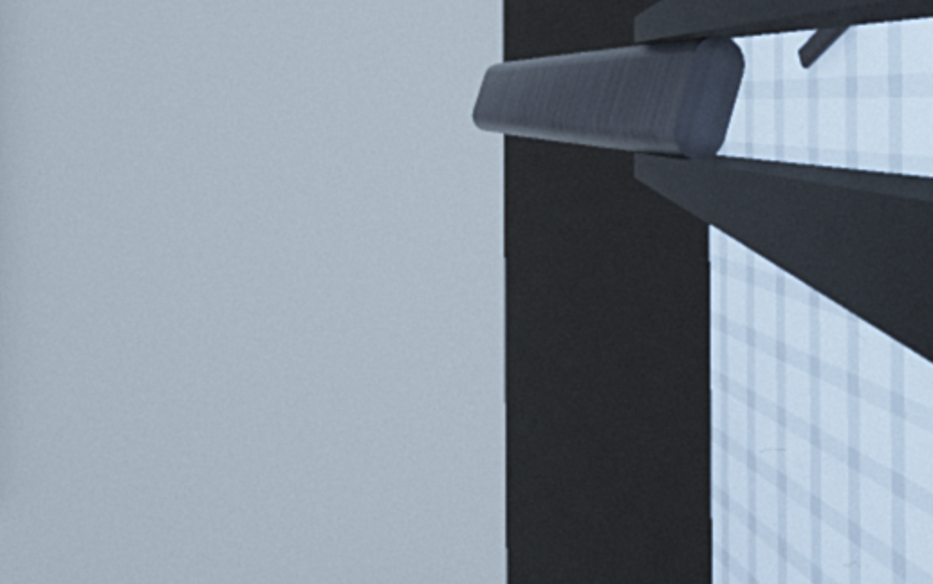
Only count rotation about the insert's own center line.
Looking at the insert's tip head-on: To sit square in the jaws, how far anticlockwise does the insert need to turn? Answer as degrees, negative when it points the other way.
-18
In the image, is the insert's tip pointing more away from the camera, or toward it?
away
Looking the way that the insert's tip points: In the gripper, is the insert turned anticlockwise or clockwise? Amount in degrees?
clockwise, 18 deg
